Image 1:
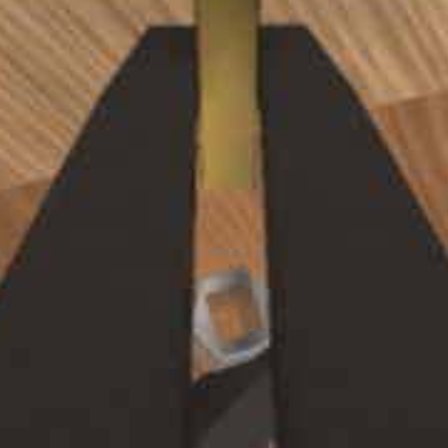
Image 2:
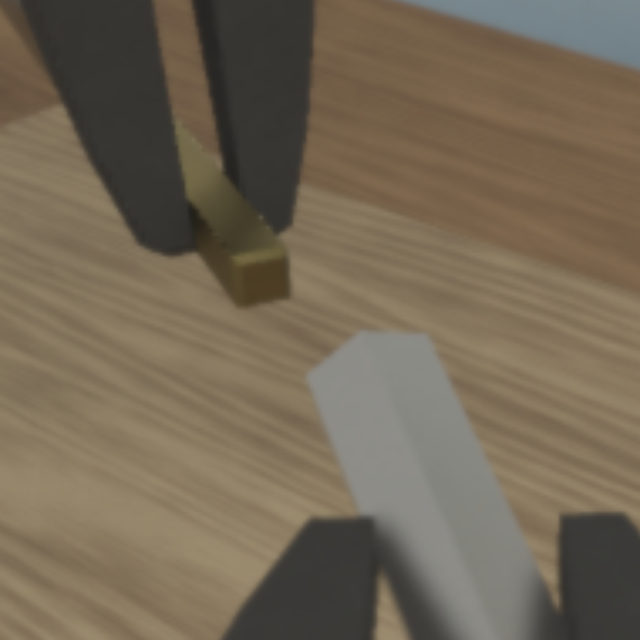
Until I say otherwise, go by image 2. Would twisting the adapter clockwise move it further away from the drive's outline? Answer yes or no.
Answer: Yes
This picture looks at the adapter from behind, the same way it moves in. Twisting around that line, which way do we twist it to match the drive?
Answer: Counterclockwise.
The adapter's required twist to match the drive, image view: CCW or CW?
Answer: CCW
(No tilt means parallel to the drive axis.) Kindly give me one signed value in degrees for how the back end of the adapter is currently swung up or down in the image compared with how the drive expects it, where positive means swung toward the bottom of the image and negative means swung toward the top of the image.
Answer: +19°
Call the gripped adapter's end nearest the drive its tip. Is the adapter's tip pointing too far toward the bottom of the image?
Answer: No
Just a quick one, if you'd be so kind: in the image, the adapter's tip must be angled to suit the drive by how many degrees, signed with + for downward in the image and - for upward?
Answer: +19°
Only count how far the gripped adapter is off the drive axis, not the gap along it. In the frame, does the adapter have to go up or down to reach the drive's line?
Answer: It has to go down in the frame.
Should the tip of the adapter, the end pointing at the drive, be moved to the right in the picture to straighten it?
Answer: No
